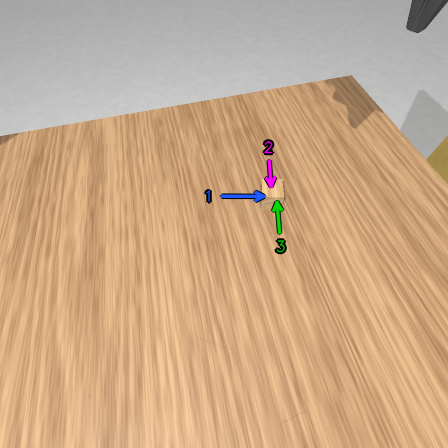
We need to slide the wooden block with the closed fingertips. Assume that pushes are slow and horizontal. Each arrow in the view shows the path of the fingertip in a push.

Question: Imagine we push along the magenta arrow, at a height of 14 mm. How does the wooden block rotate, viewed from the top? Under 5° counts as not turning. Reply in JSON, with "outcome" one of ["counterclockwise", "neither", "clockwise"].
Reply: {"outcome": "neither"}
